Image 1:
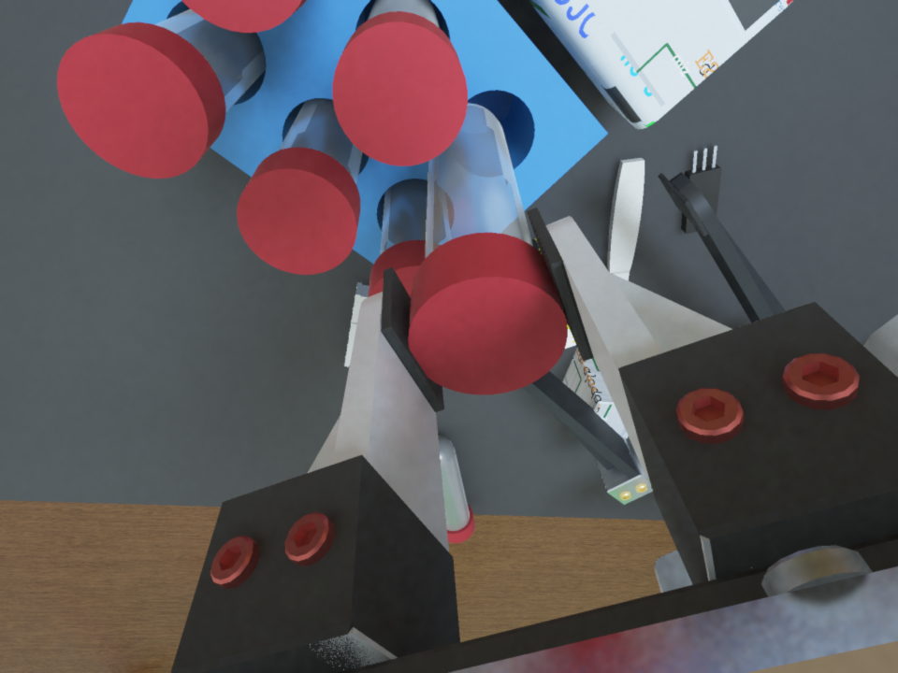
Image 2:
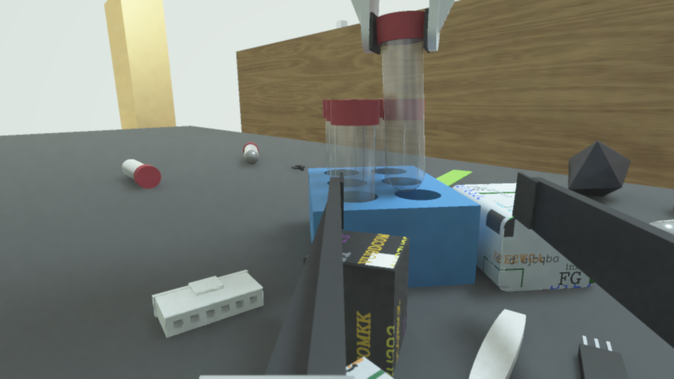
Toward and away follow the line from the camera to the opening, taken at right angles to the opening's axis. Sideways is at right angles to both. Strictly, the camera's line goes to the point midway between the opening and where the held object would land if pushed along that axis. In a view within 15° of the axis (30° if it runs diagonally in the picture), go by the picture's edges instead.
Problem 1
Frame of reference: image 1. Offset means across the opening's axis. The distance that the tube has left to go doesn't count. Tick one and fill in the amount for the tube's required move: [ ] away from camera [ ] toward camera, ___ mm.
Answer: Away from camera, 4 mm
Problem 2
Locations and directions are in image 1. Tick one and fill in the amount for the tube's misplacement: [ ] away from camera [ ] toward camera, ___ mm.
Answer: Toward camera, 4 mm
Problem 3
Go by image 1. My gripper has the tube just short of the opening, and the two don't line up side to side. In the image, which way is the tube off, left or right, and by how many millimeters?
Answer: Left, 6 mm
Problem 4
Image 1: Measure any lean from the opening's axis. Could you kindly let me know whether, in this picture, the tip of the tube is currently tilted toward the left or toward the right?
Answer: The tip is tilted toward the right.
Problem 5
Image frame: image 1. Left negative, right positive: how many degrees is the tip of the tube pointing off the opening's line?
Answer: 3°
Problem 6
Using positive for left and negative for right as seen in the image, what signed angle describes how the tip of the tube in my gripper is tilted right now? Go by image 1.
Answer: -3°
